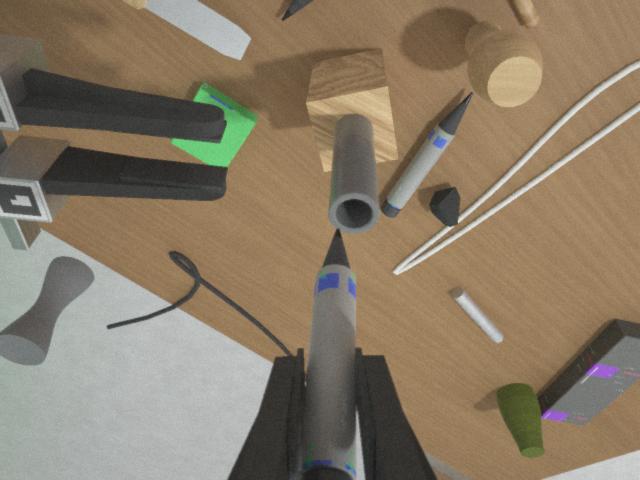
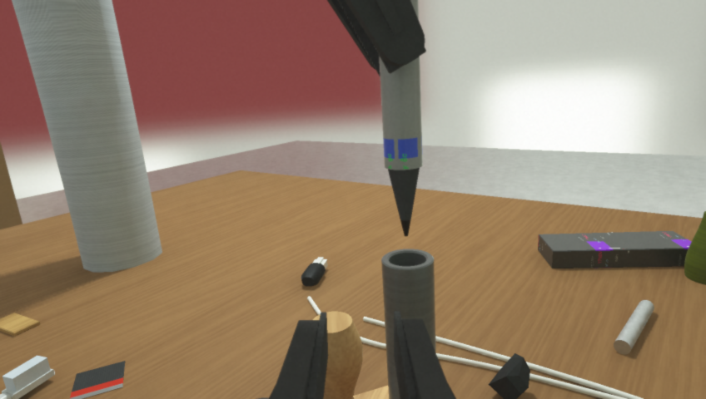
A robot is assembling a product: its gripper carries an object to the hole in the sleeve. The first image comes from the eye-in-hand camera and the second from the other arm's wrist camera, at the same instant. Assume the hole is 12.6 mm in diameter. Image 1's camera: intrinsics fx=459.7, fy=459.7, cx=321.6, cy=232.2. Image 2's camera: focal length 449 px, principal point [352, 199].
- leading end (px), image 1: [337, 229]
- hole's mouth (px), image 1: [353, 215]
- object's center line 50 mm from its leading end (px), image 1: [332, 359]
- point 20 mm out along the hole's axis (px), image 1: [353, 253]
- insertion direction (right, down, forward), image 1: [0.05, -0.63, 0.77]
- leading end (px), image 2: [406, 235]
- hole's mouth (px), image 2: [407, 258]
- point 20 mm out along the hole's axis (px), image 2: [405, 201]
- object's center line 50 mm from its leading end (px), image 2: [400, 74]
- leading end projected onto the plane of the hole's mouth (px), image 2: [407, 264]
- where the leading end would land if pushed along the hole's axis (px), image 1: [338, 211]

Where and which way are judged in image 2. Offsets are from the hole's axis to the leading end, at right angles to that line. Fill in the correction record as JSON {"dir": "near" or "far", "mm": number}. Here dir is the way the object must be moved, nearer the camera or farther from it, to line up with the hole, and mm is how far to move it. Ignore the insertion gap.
{"dir": "far", "mm": 5.4}

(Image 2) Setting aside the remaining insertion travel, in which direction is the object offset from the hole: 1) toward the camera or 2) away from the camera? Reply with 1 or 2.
1

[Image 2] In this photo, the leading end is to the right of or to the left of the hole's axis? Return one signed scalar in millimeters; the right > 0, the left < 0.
-0.1

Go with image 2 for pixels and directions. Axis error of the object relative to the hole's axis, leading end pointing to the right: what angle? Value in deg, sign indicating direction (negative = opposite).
0
